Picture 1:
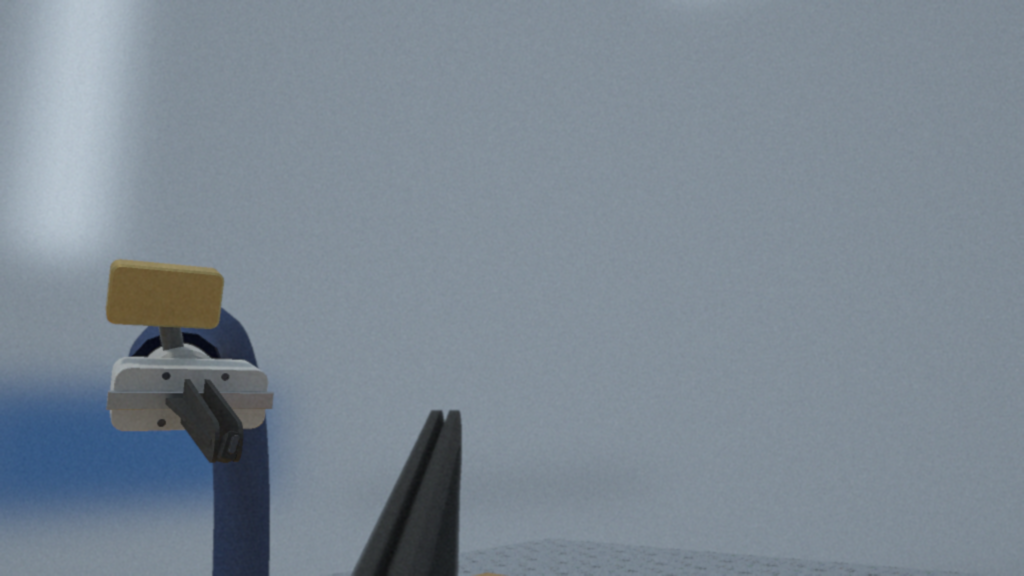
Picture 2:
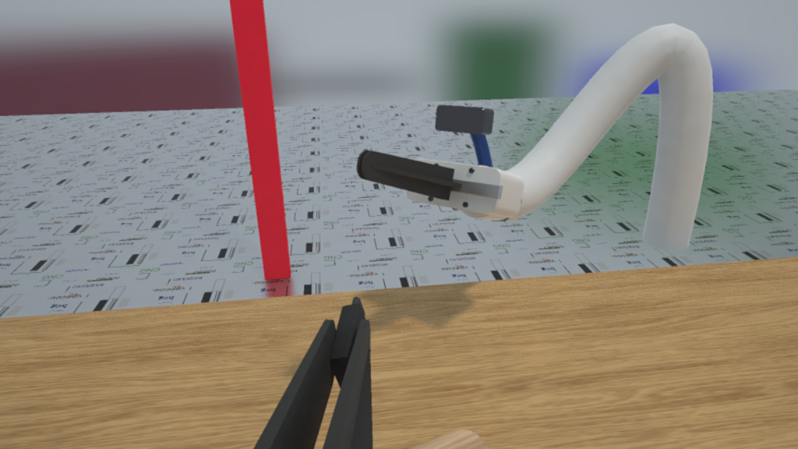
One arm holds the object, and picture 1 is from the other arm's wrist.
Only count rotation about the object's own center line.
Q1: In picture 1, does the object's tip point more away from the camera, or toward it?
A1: Toward
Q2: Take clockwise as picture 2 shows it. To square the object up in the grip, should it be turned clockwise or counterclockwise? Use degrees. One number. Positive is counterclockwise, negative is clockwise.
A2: -15
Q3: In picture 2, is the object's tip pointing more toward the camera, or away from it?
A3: Away
